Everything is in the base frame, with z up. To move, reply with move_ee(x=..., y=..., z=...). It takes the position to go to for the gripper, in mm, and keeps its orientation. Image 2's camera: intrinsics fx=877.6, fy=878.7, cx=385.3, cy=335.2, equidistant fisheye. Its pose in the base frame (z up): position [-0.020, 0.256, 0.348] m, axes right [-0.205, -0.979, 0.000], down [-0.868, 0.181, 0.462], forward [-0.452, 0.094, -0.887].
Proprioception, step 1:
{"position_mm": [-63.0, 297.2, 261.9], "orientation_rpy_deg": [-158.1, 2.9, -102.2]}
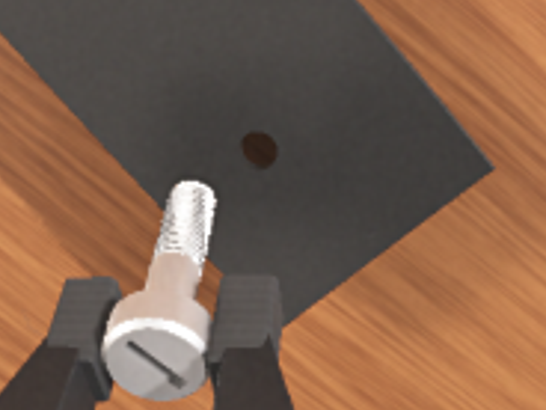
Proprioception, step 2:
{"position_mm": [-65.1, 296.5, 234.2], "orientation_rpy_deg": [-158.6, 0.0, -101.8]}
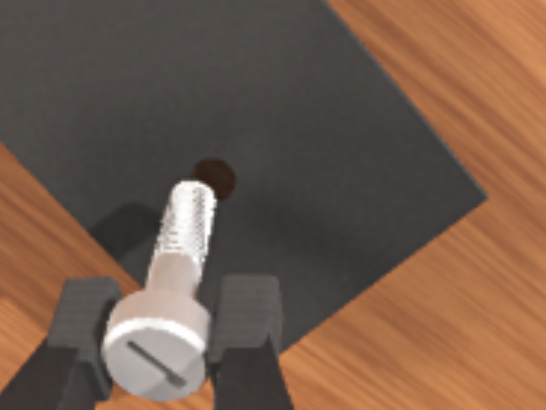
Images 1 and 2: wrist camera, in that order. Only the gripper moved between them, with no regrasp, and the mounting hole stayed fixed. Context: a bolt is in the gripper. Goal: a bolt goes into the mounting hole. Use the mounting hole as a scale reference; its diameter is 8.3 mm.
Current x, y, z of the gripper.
[-65.1, 296.5, 234.2]

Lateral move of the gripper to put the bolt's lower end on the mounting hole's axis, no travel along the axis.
move_ee(x=-64.7, y=294.2, z=234.2)
